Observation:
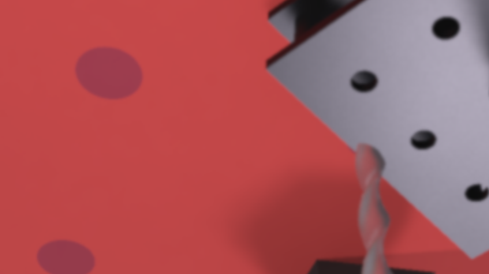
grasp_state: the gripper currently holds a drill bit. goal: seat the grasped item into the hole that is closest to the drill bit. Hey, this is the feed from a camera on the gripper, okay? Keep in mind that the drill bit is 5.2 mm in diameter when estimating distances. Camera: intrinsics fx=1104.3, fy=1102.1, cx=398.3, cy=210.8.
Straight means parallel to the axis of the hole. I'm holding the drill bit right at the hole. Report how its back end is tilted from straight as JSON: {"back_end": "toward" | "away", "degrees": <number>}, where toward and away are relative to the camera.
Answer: {"back_end": "away", "degrees": 2}
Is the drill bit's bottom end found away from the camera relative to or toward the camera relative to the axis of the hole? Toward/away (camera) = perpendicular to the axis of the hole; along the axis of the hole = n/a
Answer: toward
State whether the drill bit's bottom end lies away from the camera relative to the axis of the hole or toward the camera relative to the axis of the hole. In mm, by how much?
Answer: toward, 6 mm
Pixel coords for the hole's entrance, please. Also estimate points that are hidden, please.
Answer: (364, 81)
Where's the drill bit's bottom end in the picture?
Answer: (369, 150)
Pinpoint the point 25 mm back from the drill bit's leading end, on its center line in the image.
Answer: (377, 262)
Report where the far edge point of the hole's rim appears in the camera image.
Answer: (364, 92)
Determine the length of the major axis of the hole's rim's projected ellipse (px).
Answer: 28 px
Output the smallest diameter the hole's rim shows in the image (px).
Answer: 22 px
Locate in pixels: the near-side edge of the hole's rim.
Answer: (363, 70)
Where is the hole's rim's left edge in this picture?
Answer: (350, 82)
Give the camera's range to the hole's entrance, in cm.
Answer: 21.2 cm
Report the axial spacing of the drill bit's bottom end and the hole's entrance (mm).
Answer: 27 mm
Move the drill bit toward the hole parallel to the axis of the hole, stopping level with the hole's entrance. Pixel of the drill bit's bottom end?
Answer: (363, 57)
